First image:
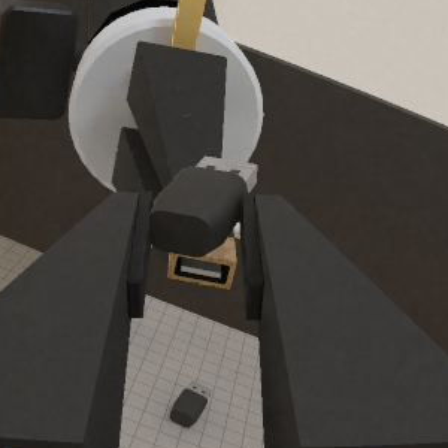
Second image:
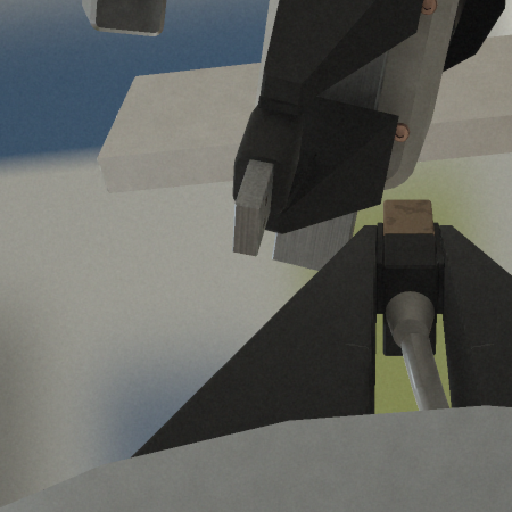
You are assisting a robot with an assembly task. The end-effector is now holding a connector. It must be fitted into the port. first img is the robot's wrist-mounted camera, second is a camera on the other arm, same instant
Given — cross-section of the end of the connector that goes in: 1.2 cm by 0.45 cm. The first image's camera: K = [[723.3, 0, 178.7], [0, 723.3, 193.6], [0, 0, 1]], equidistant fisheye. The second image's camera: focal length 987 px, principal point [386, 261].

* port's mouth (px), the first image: [201, 270]
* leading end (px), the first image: [230, 169]
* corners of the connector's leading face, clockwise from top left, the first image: [204, 155], [258, 164], [256, 183], [203, 174]
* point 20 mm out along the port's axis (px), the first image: [201, 314]
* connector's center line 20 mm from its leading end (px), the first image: [200, 207]
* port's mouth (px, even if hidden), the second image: [407, 240]
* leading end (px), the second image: [245, 231]
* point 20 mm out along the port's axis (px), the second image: [405, 193]
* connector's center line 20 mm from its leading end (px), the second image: [268, 157]
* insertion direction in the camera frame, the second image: [0.00, 0.46, -0.89]
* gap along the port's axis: 4.6 mm
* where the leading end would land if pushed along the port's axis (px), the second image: [242, 243]
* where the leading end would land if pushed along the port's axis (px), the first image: [229, 162]

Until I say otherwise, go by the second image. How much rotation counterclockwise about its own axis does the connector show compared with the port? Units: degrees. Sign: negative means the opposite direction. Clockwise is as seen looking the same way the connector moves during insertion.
10

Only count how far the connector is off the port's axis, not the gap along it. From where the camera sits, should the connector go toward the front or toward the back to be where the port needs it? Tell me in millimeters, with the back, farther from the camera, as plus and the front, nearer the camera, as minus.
-4.3 mm

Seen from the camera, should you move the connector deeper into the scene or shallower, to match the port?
Shallower

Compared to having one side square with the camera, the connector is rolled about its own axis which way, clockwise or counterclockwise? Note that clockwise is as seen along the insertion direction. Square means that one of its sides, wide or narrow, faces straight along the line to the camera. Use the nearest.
clockwise

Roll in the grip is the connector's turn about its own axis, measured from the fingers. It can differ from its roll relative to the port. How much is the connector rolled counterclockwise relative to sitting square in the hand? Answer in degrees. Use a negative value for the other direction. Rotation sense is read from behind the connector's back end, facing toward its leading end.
-1

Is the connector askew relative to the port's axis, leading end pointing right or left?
left

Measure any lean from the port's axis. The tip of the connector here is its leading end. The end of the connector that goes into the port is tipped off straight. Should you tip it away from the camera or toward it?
toward

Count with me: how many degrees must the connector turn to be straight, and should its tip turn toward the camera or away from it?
19 degrees, toward the camera.

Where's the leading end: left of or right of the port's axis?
left

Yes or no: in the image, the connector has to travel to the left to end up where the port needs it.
No

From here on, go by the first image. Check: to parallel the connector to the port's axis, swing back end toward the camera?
yes

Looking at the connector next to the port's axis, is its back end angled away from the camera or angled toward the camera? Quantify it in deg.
away, 2 deg
